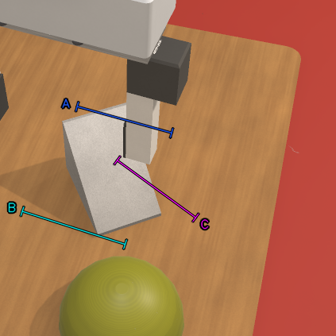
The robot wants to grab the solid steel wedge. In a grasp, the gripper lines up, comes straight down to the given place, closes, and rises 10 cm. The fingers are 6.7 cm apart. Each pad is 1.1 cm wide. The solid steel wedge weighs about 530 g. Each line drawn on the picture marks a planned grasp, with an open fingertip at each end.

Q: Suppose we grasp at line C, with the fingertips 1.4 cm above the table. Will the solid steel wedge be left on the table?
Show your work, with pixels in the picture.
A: Open fingertips: [117, 160] and [195, 217]
Way in: a finger hits the solid steel wedge at [107, 116].
Answer: Yes.
